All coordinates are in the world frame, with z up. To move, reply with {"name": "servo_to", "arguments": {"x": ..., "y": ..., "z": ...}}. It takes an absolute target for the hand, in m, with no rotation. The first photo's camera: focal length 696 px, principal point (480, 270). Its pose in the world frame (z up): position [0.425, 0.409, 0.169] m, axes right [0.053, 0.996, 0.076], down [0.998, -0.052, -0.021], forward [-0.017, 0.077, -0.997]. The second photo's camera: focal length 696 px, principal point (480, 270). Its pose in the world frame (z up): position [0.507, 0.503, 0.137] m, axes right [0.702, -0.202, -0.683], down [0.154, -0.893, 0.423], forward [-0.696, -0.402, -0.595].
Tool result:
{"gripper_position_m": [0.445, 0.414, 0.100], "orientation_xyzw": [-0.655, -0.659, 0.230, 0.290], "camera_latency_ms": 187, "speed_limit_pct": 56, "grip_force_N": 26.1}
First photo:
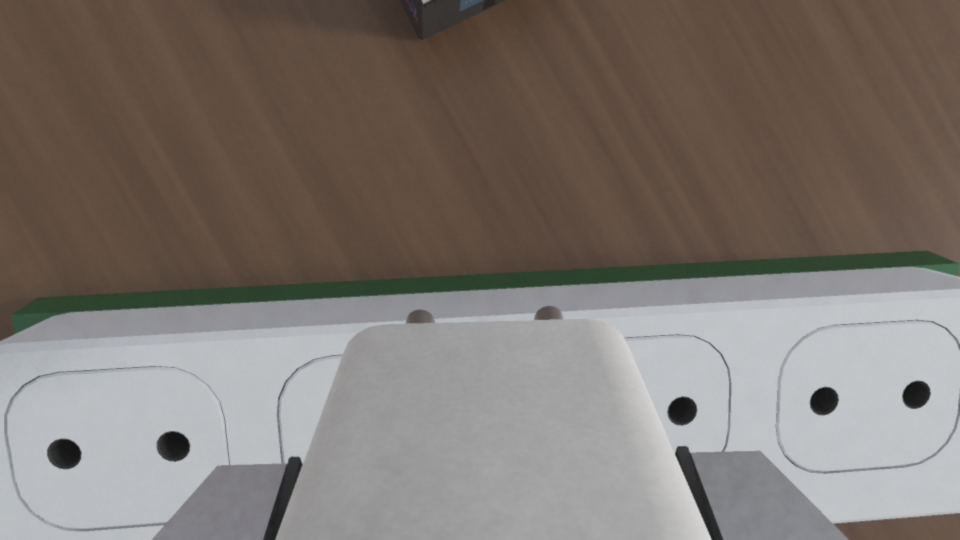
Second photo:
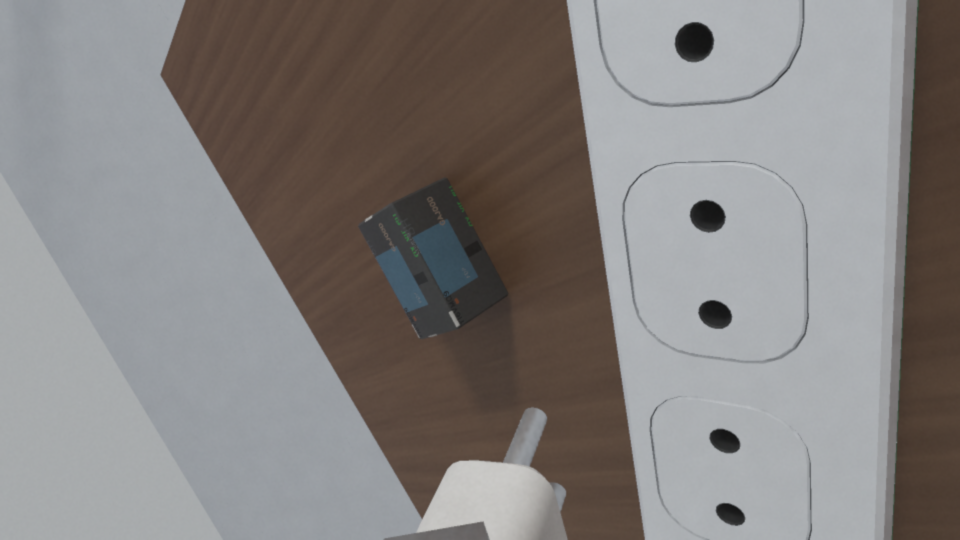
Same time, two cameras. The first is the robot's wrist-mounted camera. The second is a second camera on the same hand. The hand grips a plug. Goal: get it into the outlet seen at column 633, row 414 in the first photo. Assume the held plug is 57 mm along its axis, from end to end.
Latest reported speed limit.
56%
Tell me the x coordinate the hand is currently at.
0.445 m
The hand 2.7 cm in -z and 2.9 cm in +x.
{"name": "servo_to", "arguments": {"x": 0.474, "y": 0.414, "z": 0.073}}
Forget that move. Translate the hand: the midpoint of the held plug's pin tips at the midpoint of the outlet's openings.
{"name": "servo_to", "arguments": {"x": 0.466, "y": 0.444, "z": 0.073}}
